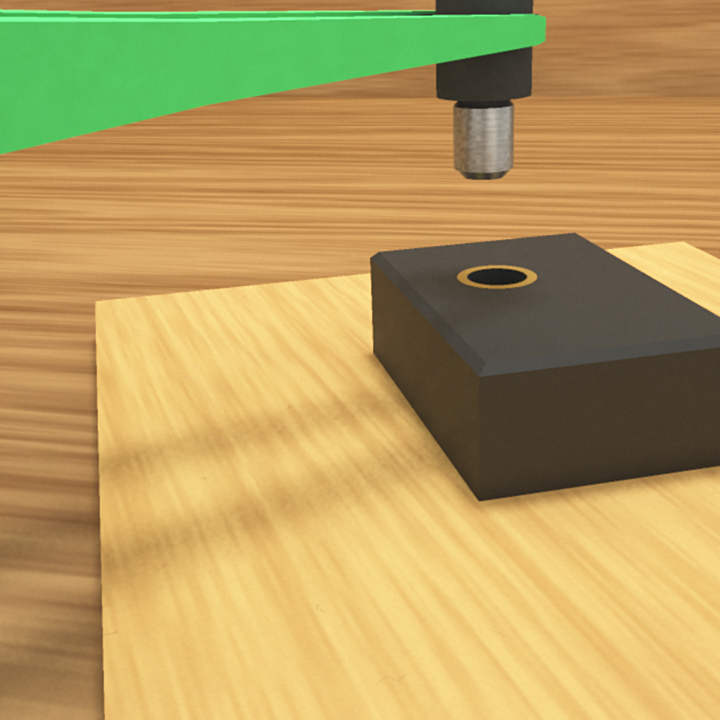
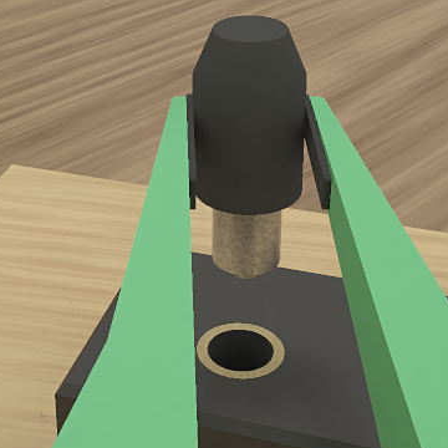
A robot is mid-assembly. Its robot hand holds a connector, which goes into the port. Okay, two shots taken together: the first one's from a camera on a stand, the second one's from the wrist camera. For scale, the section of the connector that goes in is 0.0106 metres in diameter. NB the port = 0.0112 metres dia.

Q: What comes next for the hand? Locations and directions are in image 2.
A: Shift the connector 3 mm away from the viewer. Then guide it straight in.
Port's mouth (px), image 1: x=497, y=276
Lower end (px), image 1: x=483, y=176
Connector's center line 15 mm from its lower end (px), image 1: x=483, y=89
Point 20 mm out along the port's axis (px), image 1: x=498, y=169
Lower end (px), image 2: x=246, y=265
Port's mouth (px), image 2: x=240, y=350
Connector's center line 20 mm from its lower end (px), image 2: x=248, y=152
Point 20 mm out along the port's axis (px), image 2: x=244, y=249
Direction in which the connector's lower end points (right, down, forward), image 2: [0.02, 0.90, 0.44]
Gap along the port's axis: 19 mm
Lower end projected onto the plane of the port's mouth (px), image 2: x=242, y=363
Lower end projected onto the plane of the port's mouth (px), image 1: x=482, y=280
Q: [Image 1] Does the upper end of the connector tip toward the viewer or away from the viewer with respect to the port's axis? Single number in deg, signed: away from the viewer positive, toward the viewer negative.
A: 1
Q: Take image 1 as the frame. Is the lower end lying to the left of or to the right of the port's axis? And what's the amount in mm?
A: 3 mm left
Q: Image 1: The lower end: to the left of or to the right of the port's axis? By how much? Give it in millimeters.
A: 3 mm left
